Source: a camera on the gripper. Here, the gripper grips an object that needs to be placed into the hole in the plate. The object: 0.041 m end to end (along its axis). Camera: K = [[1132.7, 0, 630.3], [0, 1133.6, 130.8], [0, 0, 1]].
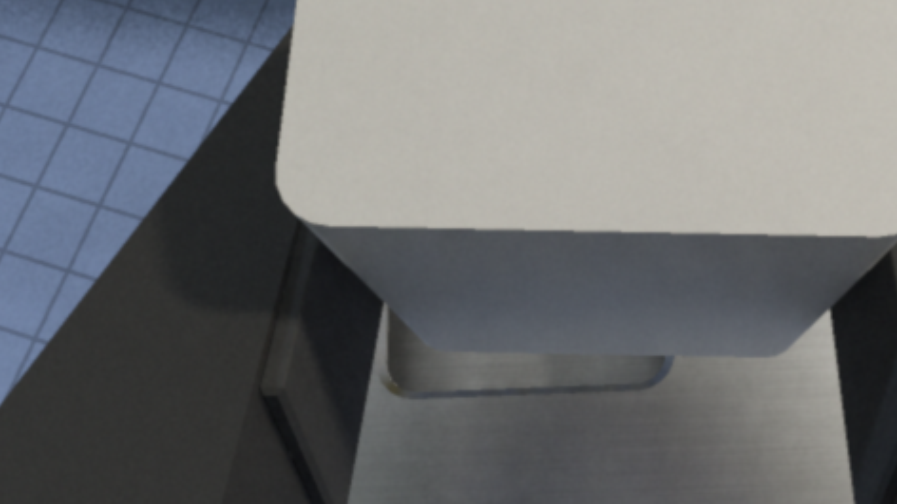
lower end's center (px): (609, 244)
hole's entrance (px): (525, 300)
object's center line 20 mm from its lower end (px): (609, 175)
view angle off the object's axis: 13.5 degrees
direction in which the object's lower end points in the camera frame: [-0.02, 0.33, 0.94]
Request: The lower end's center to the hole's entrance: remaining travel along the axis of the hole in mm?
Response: Unclear when looking along the axis: about 33 to 48 mm. A look from the side would help.
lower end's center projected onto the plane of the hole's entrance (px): (610, 334)
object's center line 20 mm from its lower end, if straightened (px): (608, 170)
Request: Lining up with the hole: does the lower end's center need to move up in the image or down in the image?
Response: up
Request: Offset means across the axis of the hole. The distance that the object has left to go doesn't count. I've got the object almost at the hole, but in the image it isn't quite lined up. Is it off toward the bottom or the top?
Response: bottom
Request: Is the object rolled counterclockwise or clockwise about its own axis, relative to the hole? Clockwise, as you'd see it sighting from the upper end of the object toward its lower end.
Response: clockwise
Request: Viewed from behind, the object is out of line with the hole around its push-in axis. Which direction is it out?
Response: Clockwise
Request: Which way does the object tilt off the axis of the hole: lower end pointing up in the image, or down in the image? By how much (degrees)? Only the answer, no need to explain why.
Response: 1.0 degrees up
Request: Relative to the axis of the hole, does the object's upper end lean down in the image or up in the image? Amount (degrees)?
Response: 1.0 degrees down
